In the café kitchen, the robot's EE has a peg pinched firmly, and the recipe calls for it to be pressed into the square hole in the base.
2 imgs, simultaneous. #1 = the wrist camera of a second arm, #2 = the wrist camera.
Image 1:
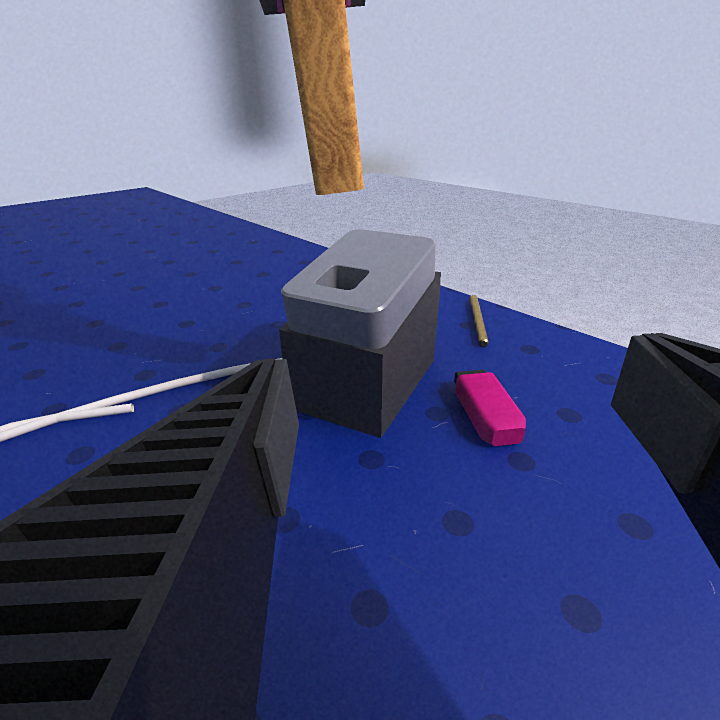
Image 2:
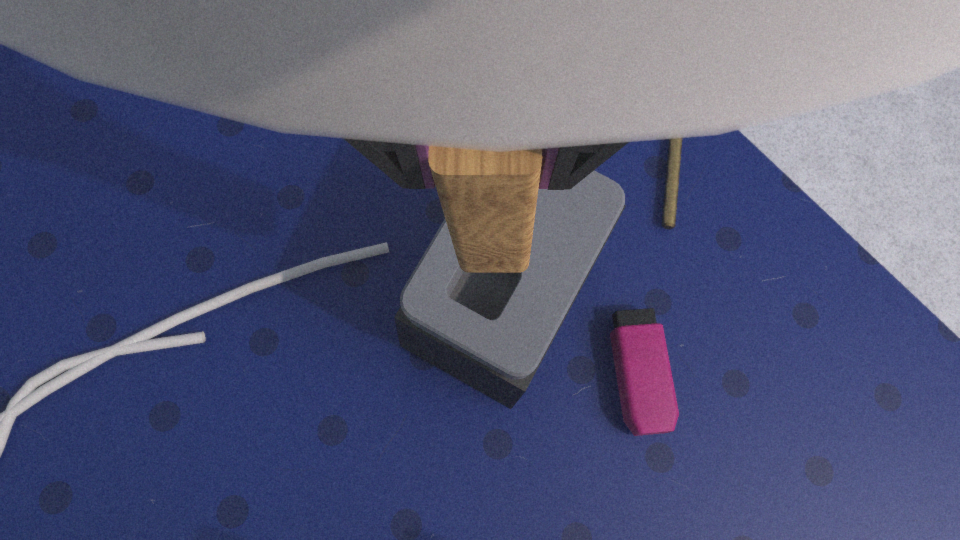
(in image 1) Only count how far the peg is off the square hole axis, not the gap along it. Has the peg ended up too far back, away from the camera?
Yes
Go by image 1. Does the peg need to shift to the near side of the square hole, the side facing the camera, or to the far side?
near
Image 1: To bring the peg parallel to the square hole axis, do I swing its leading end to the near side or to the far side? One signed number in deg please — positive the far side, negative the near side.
+1.2
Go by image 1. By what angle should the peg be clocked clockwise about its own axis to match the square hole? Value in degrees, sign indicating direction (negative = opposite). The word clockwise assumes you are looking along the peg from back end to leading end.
+29.0
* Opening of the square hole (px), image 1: (342, 276)
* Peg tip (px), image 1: (339, 185)
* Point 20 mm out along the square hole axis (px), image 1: (337, 232)
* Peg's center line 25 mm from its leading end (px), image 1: (329, 112)
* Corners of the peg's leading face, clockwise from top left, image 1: (316, 181), (361, 176), (364, 189), (315, 195)
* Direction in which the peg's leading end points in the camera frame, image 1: [0.11, 0.79, 0.61]
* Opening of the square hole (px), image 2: (483, 282)
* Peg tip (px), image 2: (494, 238)
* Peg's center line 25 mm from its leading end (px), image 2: (491, 208)
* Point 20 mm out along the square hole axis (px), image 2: (483, 269)
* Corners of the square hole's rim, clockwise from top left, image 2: (472, 242), (524, 271), (495, 323), (442, 293)
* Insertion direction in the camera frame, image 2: [0.00, 0.21, 0.98]
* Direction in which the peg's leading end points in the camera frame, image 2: [0.04, 0.23, 0.97]
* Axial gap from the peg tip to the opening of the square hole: 36.6 mm
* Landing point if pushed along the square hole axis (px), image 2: (492, 268)
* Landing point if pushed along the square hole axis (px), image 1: (348, 271)
